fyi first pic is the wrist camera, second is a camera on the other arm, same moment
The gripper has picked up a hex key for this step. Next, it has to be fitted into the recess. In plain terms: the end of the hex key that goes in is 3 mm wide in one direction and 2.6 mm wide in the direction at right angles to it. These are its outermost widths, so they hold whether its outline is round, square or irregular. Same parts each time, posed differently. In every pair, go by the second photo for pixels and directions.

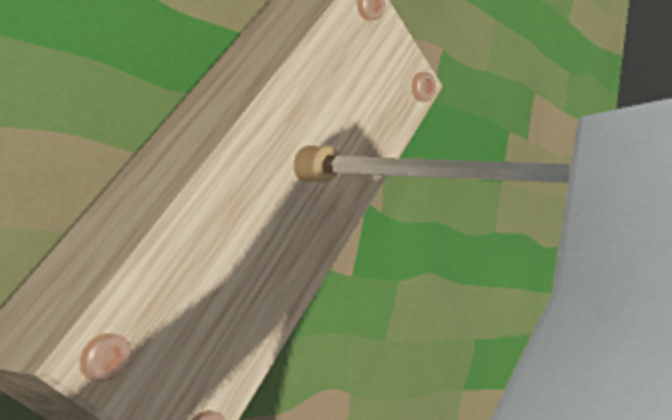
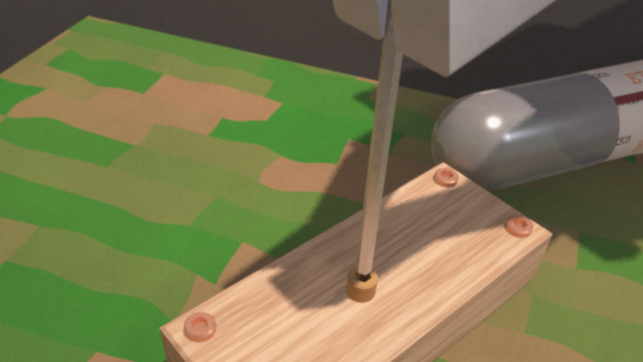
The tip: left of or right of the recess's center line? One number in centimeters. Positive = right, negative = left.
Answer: 0.0

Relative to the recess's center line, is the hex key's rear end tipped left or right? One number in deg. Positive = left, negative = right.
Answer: 0

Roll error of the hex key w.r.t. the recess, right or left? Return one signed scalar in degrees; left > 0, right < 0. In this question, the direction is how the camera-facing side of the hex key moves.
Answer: 0

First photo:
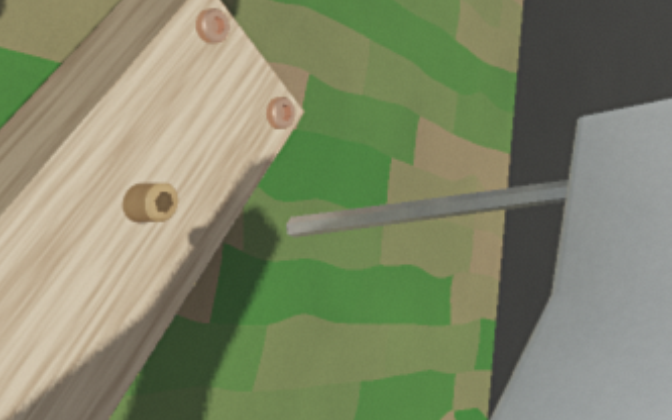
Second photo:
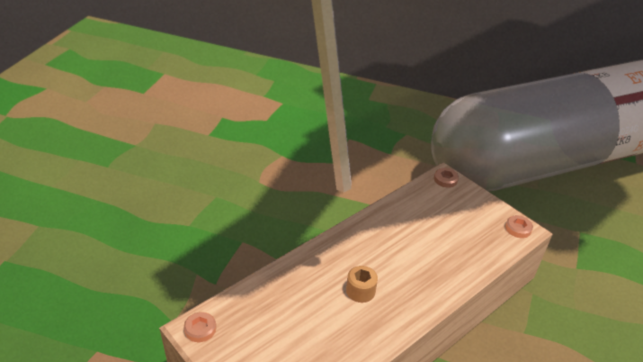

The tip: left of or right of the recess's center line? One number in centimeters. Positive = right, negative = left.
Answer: -0.5

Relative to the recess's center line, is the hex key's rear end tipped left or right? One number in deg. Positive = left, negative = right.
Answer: 8

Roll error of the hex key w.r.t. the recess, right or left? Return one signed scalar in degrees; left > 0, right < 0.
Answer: 12

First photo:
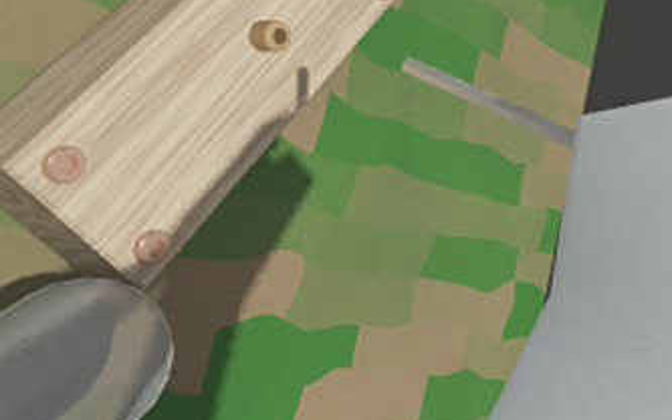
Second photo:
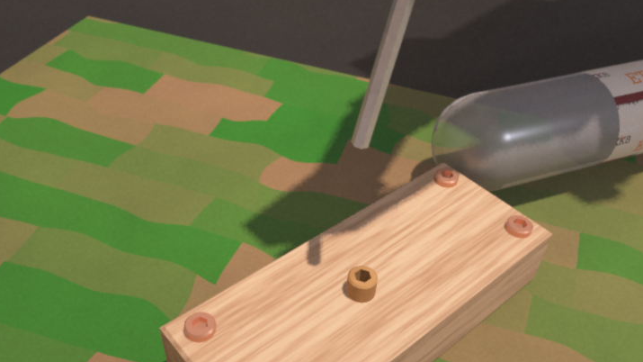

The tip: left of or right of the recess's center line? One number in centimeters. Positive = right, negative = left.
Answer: -0.3

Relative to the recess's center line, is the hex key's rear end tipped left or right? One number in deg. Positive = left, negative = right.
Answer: -10

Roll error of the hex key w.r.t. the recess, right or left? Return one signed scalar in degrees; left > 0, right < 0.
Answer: -1
